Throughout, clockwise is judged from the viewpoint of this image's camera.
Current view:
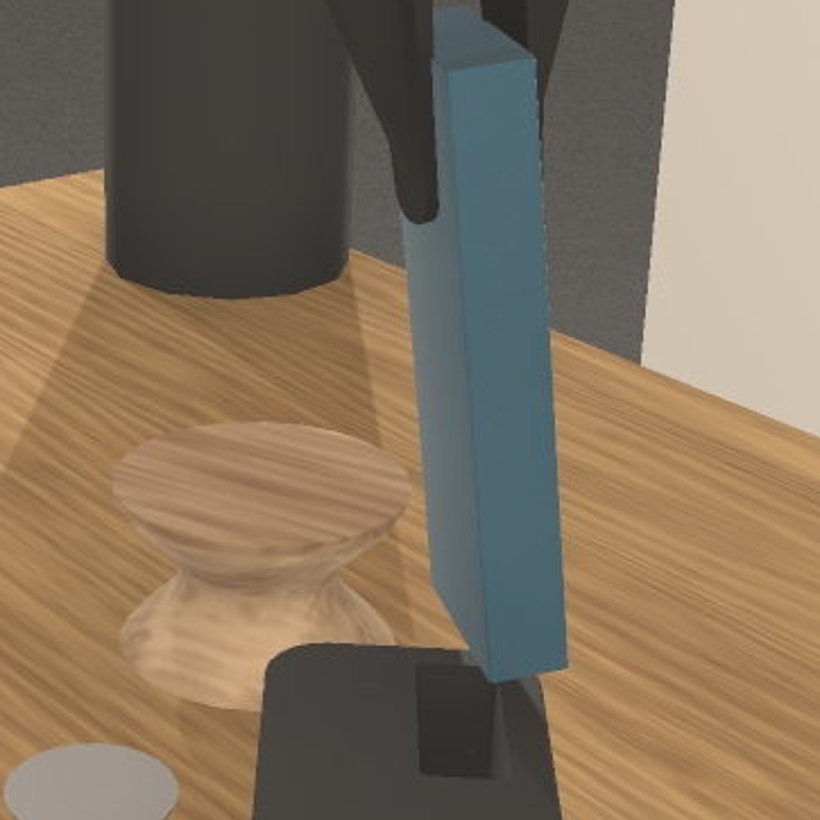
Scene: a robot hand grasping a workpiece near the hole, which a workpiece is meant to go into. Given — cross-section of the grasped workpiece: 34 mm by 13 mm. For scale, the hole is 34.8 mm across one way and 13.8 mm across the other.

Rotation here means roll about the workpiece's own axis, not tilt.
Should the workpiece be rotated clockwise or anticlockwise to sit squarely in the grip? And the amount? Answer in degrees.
anticlockwise, 13°
